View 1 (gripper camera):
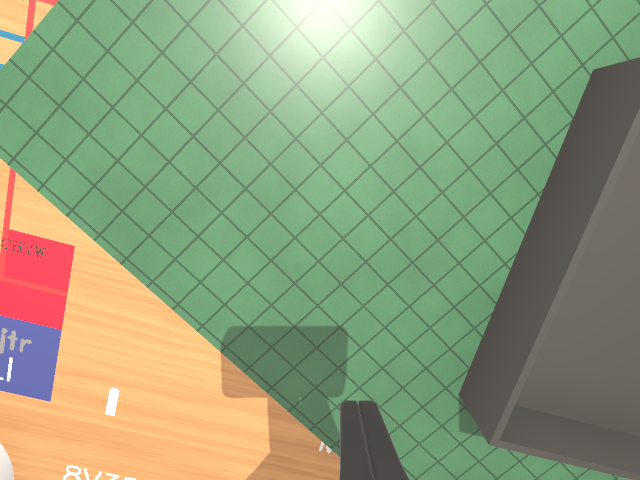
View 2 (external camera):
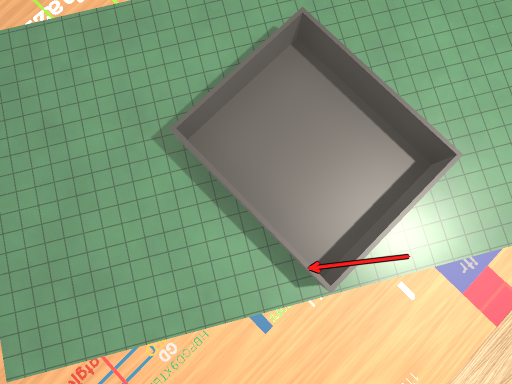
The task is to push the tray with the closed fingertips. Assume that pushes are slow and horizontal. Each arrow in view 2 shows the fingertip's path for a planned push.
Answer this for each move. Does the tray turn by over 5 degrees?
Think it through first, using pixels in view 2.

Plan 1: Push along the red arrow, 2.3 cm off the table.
Center of mass: (310, 150)
Path: (407, 256) to (310, 268)
Looking along the push, its line passes 10.8 cm left of the center of mass.
Pushing on the left turns it clockwise.
Answer: Yes
